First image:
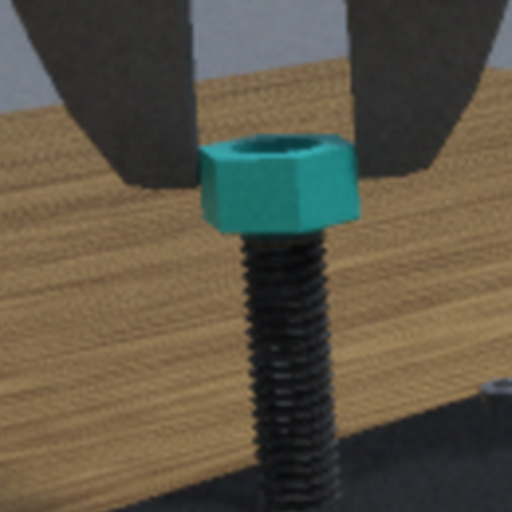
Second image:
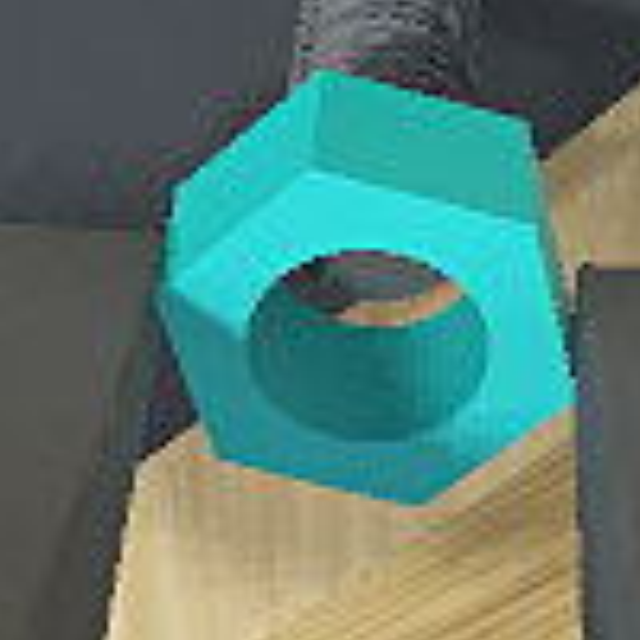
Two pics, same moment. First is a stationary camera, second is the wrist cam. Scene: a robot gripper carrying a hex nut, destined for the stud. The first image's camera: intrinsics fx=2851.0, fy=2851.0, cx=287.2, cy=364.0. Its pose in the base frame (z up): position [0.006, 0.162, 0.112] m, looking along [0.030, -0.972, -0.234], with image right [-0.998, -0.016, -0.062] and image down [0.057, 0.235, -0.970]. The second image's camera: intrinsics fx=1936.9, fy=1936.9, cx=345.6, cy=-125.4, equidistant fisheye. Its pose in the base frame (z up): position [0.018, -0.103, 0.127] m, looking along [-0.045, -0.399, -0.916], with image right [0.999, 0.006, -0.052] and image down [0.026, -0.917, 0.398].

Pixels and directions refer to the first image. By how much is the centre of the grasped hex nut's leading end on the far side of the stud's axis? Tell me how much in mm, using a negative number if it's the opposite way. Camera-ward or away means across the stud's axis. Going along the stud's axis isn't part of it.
0.1
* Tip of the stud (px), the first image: (282, 231)
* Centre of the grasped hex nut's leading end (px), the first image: (281, 220)
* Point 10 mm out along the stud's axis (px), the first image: (276, 143)
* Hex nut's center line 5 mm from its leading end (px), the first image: (278, 176)
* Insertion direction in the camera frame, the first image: [0.06, 0.97, 0.23]
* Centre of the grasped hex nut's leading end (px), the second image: (375, 236)
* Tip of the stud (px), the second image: (375, 221)
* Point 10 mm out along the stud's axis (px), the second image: (366, 353)
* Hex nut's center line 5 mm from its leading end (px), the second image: (370, 301)
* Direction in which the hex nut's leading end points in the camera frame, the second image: [0.05, -0.40, 0.92]
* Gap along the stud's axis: 1.2 mm
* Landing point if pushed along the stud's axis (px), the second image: (376, 222)
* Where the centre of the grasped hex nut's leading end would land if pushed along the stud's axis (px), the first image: (281, 230)
